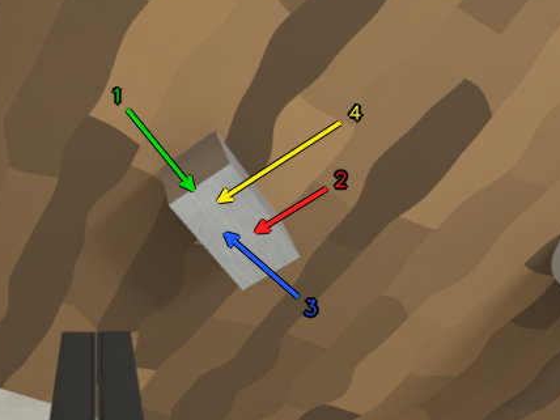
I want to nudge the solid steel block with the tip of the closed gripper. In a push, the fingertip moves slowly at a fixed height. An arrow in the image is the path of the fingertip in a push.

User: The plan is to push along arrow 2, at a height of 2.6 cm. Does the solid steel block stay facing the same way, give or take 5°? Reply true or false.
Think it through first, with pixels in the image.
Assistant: The push goes from (325, 189) to (257, 231).
In the image, it goes mostly left.
The center of mass is at (229, 211). Projected to the push's height, it's at (233, 222).
The push's line passes below the center of mass.
Pushing left, below the center of mass, turns it clockwise.
Answer: false
